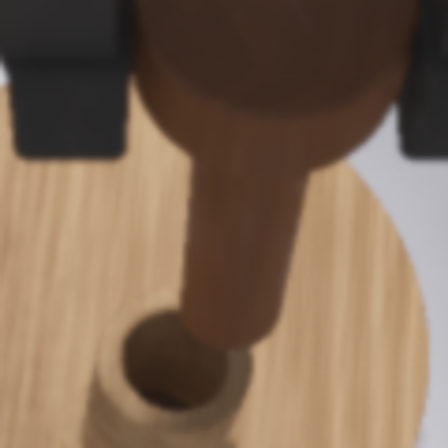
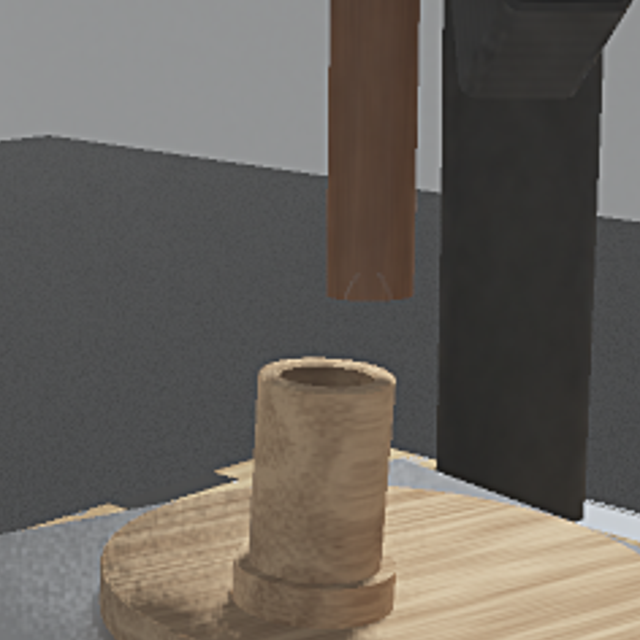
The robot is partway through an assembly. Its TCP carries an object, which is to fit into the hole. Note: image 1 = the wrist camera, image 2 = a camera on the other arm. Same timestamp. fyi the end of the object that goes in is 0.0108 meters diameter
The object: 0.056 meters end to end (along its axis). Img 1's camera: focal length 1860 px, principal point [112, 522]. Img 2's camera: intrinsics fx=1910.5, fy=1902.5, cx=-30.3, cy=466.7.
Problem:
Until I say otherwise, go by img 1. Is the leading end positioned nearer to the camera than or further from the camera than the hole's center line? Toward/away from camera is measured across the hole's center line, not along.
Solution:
Further
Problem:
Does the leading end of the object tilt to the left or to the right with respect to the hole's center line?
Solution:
Right
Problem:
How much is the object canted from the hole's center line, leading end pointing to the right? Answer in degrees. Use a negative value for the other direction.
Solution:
4.8
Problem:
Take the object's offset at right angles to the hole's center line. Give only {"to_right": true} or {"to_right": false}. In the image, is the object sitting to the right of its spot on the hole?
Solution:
{"to_right": true}
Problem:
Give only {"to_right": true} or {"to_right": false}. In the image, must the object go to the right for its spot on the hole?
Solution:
{"to_right": false}
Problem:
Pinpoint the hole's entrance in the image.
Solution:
[175, 359]
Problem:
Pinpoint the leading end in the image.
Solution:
[230, 303]
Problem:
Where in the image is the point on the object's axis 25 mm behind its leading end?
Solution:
[247, 188]
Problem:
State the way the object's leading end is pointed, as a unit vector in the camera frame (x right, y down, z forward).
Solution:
[0.00, 0.31, 0.95]
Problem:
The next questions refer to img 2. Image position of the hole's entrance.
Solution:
[326, 374]
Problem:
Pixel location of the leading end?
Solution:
[369, 294]
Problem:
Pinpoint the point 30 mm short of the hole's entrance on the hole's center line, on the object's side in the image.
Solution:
[342, 142]
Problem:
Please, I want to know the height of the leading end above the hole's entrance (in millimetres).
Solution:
11
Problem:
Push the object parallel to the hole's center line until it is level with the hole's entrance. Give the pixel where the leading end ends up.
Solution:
[363, 379]
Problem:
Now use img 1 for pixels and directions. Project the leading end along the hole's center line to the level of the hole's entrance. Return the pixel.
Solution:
[216, 344]
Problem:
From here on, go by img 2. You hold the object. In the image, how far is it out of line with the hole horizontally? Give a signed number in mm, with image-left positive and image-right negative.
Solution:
-5 mm
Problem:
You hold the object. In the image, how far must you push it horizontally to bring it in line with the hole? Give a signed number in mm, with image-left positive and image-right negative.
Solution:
+5 mm
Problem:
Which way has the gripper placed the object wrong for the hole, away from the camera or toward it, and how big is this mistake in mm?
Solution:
Toward the camera, 2 mm.
